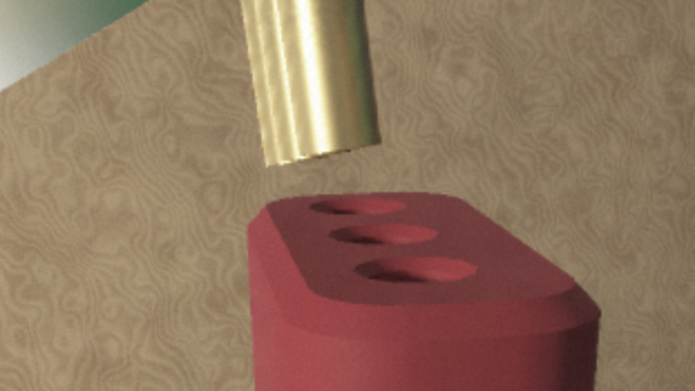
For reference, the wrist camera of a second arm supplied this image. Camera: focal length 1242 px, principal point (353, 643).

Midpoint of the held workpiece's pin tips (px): (316, 156)
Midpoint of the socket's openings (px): (382, 233)
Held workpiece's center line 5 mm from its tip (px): (304, 73)
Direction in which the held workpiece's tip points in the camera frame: [0.14, 0.93, 0.35]
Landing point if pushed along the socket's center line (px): (318, 250)
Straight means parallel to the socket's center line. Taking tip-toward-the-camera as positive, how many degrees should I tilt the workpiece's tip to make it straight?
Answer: -8 degrees
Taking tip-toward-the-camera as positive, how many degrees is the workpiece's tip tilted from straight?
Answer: 8 degrees
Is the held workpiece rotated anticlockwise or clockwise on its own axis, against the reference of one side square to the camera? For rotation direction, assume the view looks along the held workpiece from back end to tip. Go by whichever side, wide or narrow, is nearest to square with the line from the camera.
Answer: Anticlockwise
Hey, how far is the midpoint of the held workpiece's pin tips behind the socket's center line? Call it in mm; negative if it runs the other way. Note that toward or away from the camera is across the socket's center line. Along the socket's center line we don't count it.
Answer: -6
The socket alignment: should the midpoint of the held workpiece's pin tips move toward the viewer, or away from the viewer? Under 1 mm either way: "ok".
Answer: Away
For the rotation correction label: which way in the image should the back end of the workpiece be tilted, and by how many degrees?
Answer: Right, 7°
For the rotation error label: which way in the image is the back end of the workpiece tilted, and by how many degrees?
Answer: Left, 7°
